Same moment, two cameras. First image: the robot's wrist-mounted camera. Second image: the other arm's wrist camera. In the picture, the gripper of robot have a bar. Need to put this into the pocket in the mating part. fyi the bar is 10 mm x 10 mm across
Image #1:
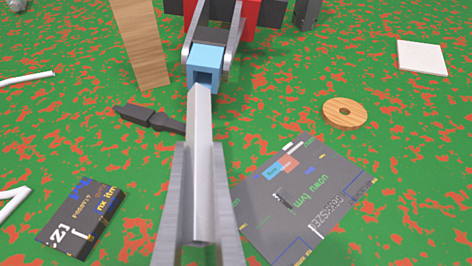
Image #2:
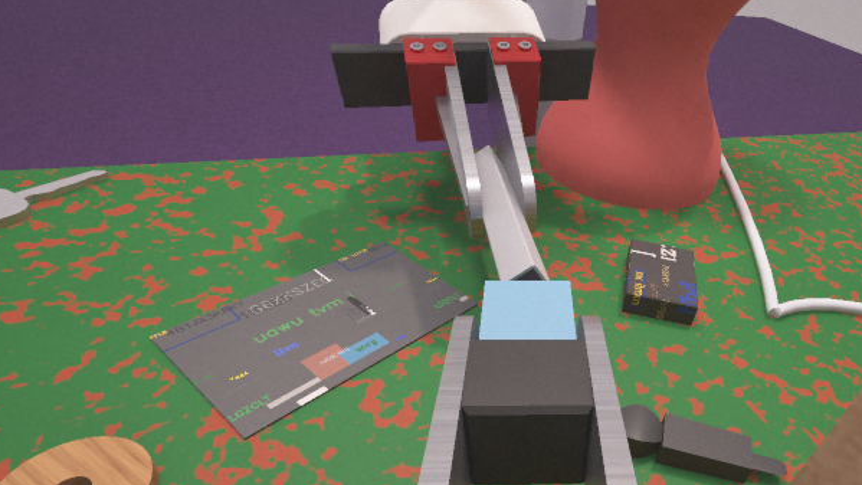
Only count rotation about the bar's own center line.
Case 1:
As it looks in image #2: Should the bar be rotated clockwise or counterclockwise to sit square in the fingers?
Clockwise

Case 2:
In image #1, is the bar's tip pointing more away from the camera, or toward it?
Away

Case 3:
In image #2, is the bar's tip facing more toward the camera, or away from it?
Toward

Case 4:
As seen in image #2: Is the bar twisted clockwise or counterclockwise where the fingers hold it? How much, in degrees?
Counterclockwise, 32°
